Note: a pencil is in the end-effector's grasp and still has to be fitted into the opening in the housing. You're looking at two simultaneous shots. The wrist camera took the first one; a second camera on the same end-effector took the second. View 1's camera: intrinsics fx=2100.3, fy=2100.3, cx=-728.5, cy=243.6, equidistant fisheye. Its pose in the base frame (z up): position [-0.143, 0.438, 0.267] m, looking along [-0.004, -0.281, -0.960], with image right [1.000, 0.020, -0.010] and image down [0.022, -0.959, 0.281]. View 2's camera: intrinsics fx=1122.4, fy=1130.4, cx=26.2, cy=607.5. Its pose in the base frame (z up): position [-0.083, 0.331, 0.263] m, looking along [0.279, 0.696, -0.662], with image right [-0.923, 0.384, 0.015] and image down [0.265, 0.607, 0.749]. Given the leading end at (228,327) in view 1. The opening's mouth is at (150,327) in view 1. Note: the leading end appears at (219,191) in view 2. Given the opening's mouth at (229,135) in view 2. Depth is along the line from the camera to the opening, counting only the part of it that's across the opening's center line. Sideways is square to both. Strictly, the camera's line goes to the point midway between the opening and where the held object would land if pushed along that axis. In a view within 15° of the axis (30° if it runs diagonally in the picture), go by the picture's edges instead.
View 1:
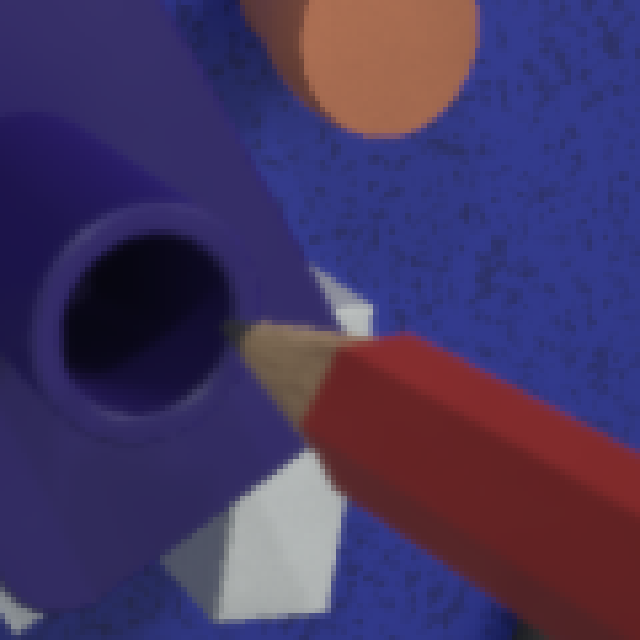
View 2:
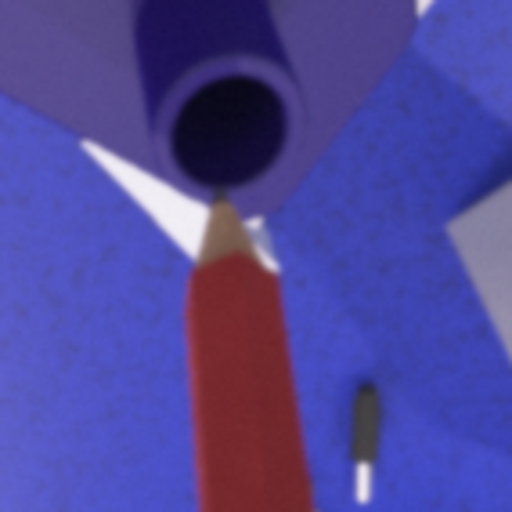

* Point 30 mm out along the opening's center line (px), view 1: (342,497)
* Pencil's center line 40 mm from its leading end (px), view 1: (593,545)
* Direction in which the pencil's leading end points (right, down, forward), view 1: [-0.07, -0.24, 0.97]
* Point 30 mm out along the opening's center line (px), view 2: (272,283)
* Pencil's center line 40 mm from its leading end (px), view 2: (247,446)
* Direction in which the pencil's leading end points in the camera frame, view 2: [0.04, -0.80, 0.60]
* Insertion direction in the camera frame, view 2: [-0.02, -0.75, 0.66]
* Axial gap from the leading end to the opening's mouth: 7 mm
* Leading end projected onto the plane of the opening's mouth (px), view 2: (211,161)
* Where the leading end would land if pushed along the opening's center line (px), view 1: (190,296)
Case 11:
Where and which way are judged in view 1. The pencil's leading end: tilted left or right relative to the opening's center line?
Left
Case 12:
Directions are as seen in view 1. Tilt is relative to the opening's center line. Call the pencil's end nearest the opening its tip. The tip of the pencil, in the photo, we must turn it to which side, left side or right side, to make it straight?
right
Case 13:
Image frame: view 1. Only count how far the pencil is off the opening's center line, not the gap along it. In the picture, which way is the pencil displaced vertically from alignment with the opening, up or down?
Up
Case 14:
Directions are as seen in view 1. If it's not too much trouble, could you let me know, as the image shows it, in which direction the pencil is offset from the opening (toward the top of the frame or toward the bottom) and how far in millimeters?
Toward the top of the frame, 2 mm
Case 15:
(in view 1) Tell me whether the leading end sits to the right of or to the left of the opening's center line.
Right
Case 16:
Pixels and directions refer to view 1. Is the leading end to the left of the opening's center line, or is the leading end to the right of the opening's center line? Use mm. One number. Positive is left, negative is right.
-3
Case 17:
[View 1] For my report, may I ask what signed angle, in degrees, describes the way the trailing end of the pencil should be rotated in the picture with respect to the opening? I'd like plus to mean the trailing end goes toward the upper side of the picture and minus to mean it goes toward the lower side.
-3°
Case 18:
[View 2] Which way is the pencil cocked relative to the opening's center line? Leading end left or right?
Right
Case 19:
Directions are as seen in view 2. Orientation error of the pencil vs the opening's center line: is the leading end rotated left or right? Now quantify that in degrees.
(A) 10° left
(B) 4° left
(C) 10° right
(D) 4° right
D
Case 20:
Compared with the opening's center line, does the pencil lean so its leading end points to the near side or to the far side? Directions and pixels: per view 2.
Near side
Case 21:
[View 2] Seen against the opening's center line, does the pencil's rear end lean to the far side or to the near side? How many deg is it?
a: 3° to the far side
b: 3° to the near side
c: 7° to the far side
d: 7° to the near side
a
